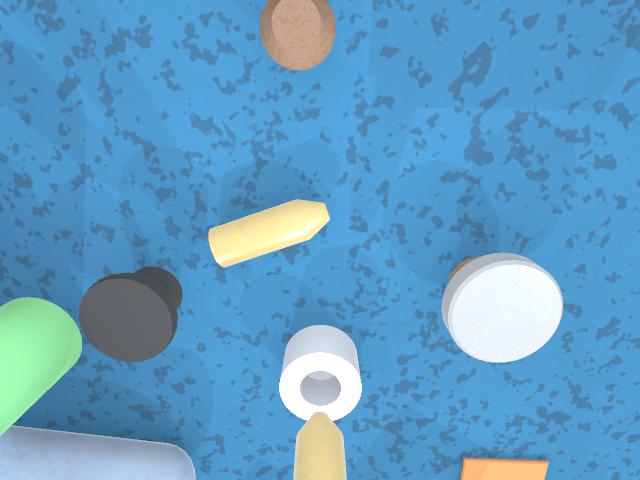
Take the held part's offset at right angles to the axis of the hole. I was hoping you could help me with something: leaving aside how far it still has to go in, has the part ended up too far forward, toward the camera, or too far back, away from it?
back
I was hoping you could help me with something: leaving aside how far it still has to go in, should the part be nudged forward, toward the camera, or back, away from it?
forward
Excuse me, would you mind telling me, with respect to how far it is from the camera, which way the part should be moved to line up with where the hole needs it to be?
Nearer the camera
